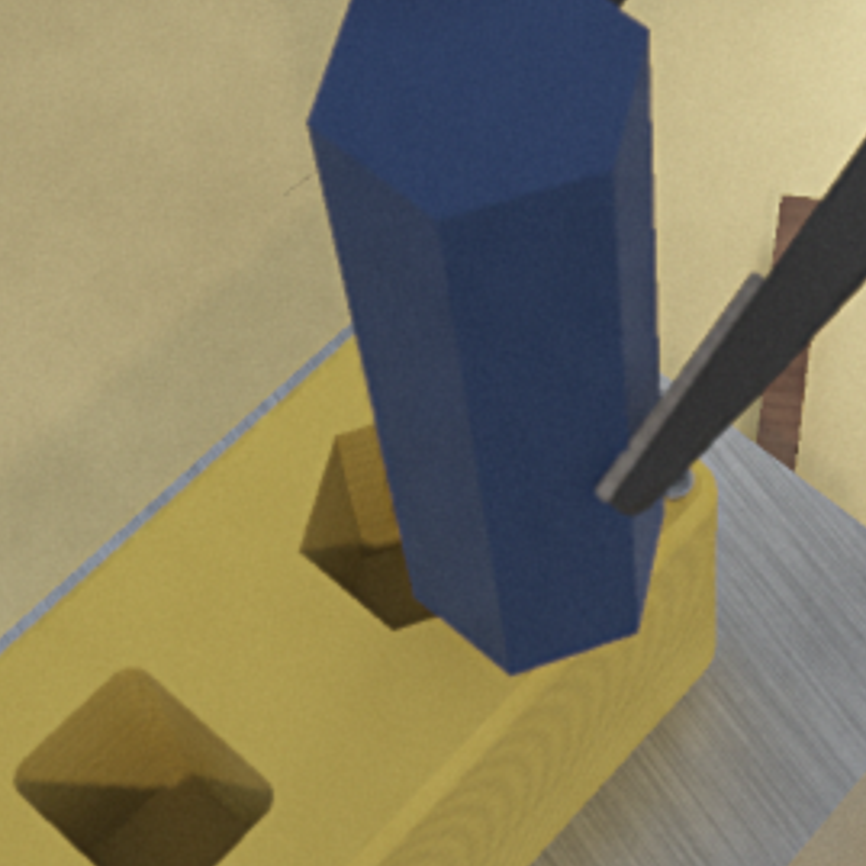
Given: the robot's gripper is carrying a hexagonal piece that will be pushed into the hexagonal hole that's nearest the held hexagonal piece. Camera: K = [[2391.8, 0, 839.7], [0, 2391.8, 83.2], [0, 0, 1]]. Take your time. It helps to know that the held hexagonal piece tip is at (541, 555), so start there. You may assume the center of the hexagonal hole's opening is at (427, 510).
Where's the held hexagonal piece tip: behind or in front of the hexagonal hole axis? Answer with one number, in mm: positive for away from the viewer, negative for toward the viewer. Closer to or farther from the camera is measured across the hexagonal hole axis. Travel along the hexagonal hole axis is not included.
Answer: -9
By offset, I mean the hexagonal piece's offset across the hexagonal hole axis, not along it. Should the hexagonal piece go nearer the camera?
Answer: No
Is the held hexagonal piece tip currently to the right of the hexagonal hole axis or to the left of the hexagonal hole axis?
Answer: Right
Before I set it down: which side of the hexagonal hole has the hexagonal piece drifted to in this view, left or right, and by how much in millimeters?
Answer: Right, 13 millimeters
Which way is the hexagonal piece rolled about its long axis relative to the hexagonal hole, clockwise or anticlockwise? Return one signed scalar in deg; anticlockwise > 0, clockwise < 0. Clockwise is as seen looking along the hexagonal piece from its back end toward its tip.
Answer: 0
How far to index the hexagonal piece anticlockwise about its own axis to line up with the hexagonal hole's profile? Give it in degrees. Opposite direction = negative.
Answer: 0
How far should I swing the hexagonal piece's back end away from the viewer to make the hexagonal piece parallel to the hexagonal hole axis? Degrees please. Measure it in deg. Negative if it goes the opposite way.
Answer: 0
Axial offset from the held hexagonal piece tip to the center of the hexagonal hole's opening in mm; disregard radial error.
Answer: 1 mm
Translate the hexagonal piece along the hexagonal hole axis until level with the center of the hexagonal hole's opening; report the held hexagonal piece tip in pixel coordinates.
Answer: (541, 559)
